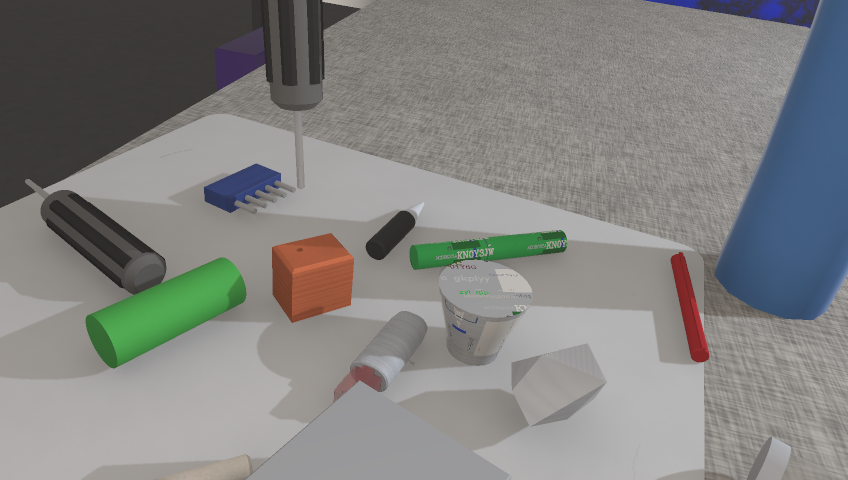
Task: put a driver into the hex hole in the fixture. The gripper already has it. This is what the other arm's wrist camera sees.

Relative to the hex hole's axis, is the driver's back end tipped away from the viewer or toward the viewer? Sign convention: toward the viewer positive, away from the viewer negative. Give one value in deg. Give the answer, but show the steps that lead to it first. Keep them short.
Tip at (301, 187)
50 mm back along its center line: (295, 60)
If it were straight, that would be at (303, 65)
The difference has a component of 5.2 px away from the viewer
At about 0.83 px/mm, that's 5.2 / 0.83 = 6.3 mm
Its back end leans asin(6.3 / 50) = 7° that way, so its tip points toward the viewer
So: -7

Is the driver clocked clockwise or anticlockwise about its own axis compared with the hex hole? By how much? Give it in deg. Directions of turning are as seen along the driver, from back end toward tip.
Can't tell exactly from this view: probably between 37 degrees clockwise and 22 degrees anticlockwise. A closer look or another angle would help.

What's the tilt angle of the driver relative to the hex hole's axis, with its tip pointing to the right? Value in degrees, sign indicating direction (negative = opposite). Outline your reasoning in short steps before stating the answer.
Tip at (301, 187)
50 mm back along its center line: (295, 60)
If it were straight, that would be at (303, 65)
The difference has a component of 8.1 px to the left
At about 2.8 px/mm, that's 8.1 / 2.8 = 2.9 mm
Its back end leans asin(2.9 / 50) = 3° that way, so its tip points to the right
So: +3

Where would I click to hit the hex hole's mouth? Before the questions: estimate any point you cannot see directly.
(299, 249)

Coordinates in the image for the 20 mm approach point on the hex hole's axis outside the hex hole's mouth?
(300, 209)

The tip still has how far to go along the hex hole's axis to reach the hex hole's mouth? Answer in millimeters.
29.7 mm

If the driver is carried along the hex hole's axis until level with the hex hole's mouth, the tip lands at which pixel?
(300, 248)
